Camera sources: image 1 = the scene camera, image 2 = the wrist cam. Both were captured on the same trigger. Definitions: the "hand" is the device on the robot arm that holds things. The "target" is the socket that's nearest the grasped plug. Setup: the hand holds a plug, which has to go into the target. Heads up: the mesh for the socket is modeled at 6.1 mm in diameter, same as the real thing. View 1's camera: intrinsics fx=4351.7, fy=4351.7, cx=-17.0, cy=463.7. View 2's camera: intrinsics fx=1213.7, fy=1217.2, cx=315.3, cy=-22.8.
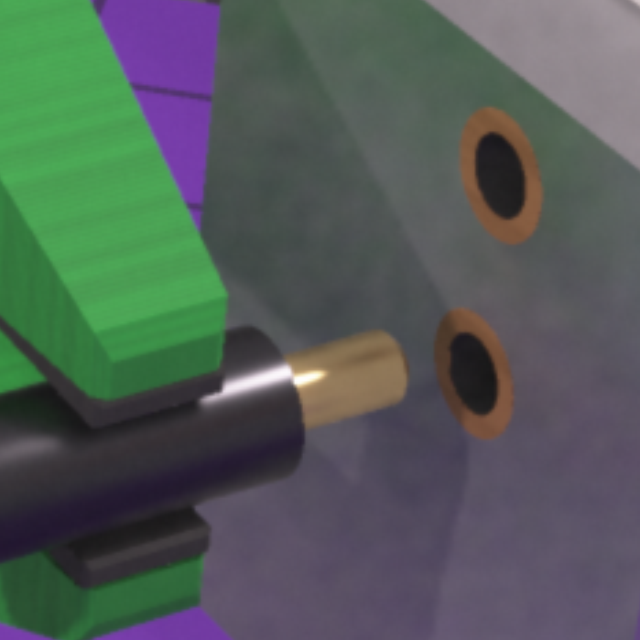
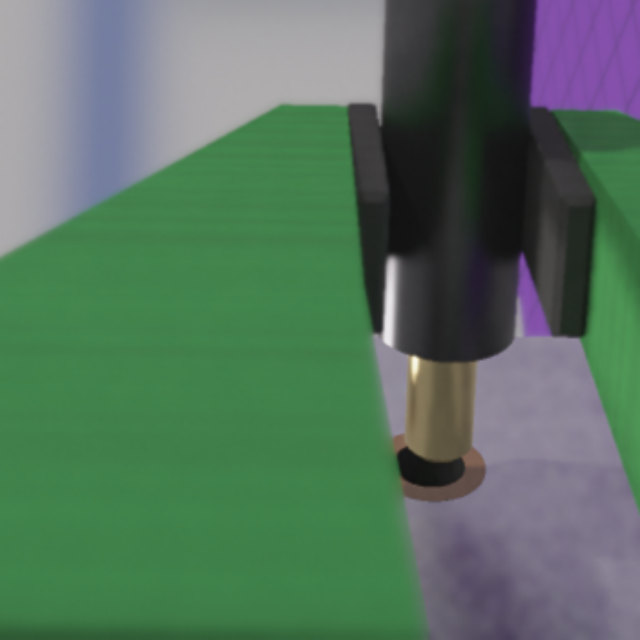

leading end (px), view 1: [394, 364]
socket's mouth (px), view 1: [473, 373]
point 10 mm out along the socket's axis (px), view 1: [355, 408]
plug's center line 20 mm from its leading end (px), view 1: [150, 434]
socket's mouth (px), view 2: [428, 465]
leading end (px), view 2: [438, 447]
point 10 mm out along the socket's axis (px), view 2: [432, 357]
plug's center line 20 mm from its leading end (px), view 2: [449, 217]
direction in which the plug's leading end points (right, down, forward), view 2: [-0.02, 0.97, 0.24]
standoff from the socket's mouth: 4 mm
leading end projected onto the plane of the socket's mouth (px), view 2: [436, 493]
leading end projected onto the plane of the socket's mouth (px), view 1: [443, 350]

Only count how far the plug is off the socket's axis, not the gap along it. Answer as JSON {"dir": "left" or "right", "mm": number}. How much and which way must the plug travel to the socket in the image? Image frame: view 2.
{"dir": "left", "mm": 1}

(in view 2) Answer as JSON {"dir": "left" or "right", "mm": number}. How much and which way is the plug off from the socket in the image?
{"dir": "right", "mm": 1}

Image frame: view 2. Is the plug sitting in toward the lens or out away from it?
in

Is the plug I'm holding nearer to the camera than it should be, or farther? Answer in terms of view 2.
It's nearer than it should be.

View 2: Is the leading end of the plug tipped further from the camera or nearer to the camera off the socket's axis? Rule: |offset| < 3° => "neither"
neither

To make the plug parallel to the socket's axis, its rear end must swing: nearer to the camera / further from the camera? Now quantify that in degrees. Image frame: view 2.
1° further
